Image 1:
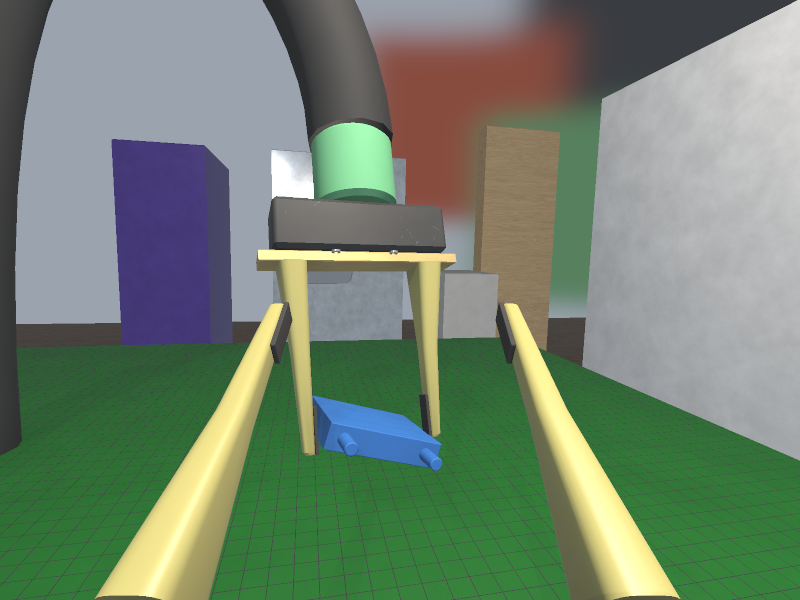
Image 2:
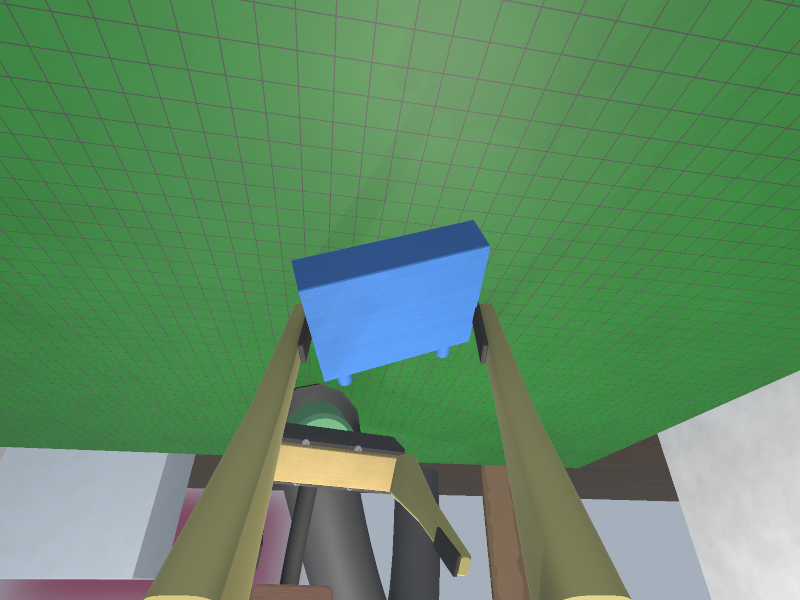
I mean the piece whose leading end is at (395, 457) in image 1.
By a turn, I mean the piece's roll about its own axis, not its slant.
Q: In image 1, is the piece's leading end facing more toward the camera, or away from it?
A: toward
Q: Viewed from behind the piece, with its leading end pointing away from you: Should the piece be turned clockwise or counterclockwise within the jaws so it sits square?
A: clockwise
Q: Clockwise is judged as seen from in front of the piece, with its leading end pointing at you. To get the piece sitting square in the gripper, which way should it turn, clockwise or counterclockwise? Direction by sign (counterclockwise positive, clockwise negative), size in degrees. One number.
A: 18
